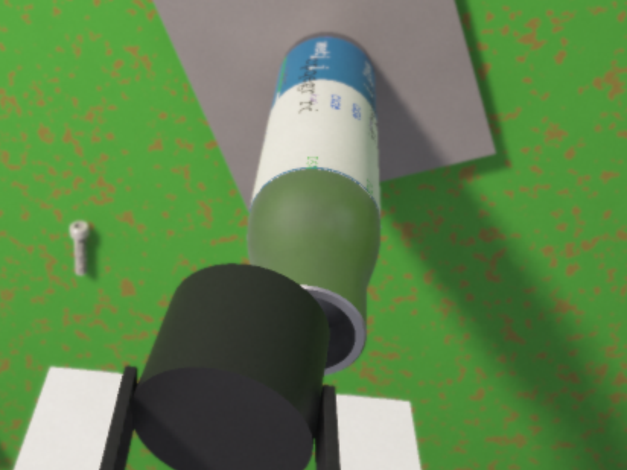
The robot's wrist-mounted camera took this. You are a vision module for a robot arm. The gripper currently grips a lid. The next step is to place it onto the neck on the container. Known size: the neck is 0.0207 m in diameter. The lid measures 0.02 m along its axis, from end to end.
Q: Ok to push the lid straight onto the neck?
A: Not yet. Swing the lid's back end 4 degrees right and 3 degrees to the near side, pivoting on its leading end. Move the lid 9.1 mm right and 8.4 mm to the far side. Then push it straight on.
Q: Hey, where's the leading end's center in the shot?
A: [248, 323]
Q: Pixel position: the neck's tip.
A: [304, 334]
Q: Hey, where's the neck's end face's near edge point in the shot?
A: [311, 289]
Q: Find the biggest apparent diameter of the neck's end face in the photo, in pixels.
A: 118
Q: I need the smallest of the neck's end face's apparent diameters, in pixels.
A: 87
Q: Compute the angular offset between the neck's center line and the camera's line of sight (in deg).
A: 44
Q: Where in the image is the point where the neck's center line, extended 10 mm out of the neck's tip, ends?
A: [300, 379]
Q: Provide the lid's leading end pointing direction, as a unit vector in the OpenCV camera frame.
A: [0.21, -0.53, 0.82]
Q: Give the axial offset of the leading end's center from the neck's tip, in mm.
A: 8.1
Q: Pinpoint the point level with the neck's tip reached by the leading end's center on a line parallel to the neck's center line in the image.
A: [254, 288]
